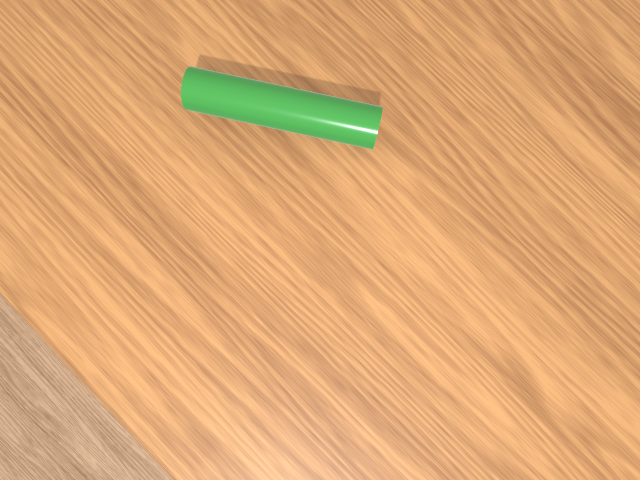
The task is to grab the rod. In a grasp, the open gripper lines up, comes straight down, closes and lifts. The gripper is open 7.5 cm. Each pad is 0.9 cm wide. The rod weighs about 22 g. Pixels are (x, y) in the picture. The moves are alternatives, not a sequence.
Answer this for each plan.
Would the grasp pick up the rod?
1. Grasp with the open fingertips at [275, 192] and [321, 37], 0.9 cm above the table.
Yes.
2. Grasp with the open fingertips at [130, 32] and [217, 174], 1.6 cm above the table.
No.
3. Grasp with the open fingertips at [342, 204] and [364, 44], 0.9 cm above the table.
Yes.
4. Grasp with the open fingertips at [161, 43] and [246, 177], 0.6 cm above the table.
No.
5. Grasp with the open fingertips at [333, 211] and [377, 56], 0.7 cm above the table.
Yes.
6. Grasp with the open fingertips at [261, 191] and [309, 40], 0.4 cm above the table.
Yes.
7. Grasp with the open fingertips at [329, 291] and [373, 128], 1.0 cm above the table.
No.
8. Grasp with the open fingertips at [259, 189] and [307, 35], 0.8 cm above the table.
Yes.
